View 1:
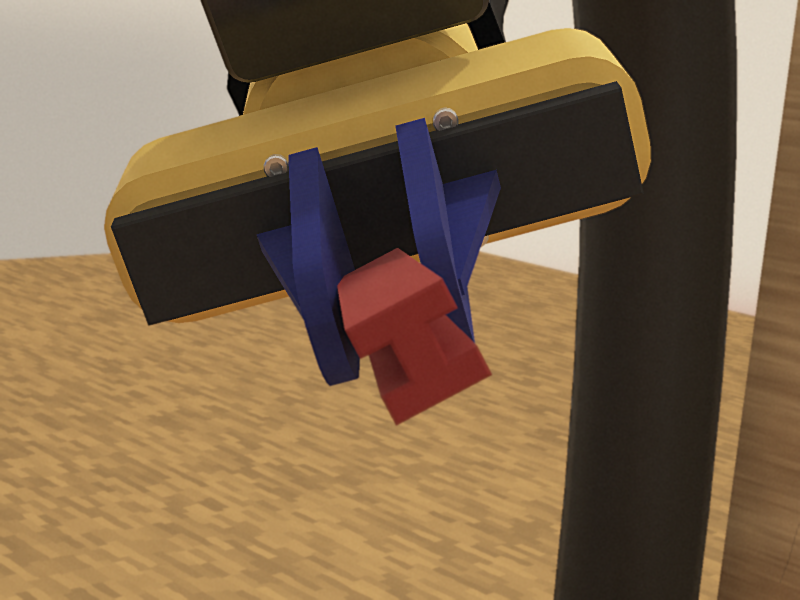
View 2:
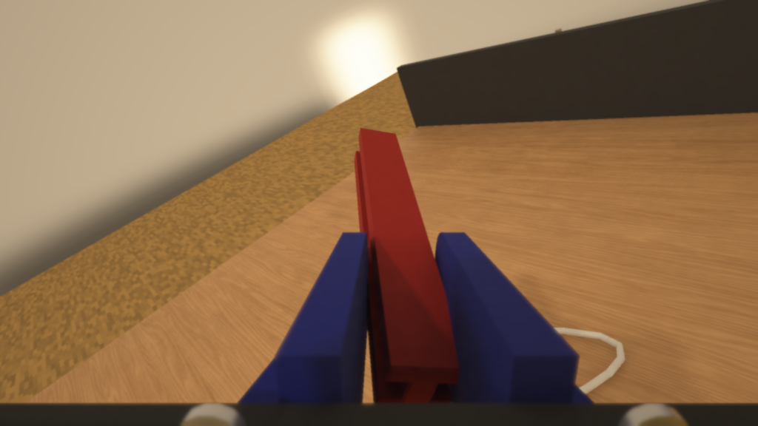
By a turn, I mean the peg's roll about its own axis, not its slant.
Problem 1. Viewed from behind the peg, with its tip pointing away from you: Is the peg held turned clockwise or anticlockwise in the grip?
Clockwise
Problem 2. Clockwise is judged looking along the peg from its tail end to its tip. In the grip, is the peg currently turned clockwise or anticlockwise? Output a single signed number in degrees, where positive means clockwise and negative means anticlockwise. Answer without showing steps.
13
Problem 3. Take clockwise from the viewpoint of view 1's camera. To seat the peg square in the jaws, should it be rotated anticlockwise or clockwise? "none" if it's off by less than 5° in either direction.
Clockwise
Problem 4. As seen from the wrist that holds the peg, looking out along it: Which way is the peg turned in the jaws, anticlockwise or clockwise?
Clockwise
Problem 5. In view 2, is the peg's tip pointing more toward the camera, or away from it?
Away
